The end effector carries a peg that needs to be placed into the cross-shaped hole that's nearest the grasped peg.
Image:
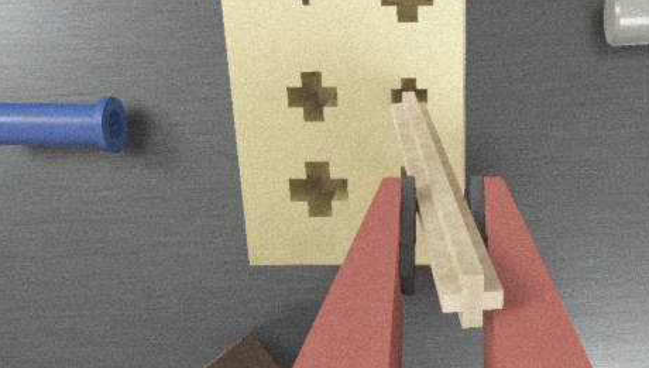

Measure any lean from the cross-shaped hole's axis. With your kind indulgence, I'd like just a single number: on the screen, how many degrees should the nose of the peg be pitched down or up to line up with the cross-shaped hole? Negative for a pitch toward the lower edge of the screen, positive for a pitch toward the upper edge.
-6°
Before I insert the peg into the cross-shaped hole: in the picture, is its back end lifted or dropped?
Dropped
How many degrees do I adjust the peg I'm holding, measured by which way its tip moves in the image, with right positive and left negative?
8°
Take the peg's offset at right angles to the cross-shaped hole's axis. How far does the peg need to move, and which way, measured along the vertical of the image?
1 mm toward the top
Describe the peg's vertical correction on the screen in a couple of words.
Move it up
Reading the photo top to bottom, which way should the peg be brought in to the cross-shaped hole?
Toward the top
